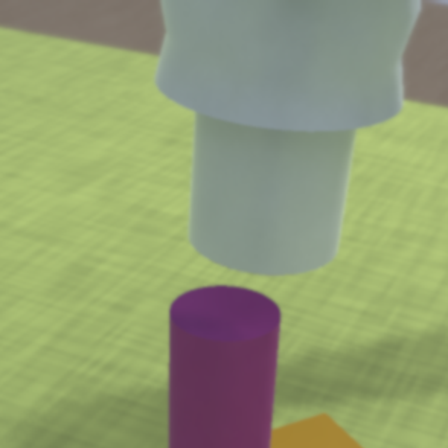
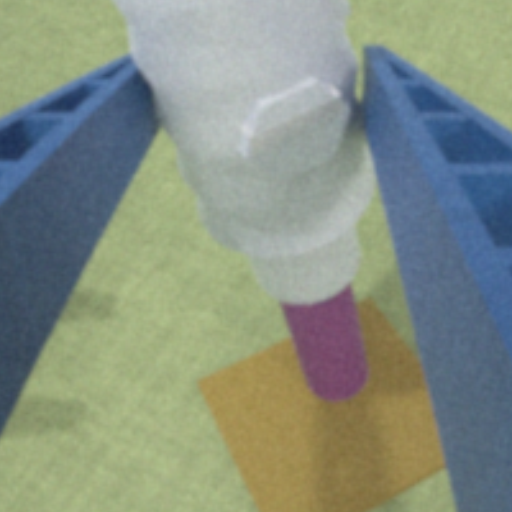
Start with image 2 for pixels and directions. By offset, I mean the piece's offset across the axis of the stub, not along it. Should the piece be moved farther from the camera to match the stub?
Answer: Yes

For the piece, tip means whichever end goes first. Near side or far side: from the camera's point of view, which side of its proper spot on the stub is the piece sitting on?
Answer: Near side

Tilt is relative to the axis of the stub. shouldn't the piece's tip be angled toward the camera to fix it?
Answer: yes

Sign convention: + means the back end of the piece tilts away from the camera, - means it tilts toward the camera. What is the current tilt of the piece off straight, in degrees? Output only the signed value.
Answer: -2

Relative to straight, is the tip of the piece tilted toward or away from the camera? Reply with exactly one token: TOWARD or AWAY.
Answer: AWAY
